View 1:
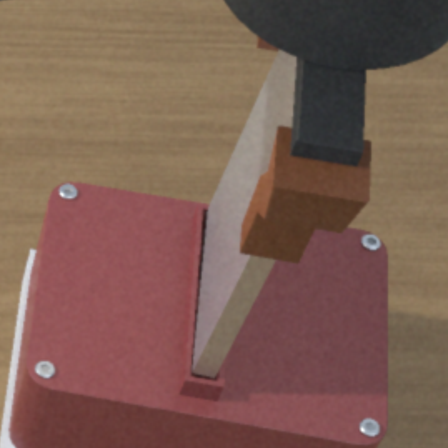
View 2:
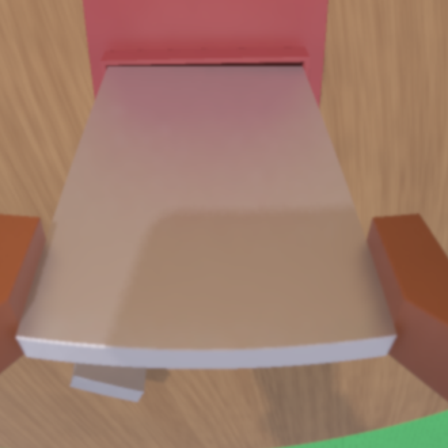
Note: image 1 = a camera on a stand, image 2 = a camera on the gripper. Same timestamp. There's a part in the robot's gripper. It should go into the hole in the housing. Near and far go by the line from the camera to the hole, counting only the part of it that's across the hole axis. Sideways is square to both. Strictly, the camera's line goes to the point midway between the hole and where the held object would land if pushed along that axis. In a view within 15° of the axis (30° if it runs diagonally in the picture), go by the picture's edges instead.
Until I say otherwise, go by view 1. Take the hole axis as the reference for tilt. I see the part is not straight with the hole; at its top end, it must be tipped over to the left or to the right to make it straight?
It must be tipped to the left.
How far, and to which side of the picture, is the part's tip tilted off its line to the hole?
2.3° to the left
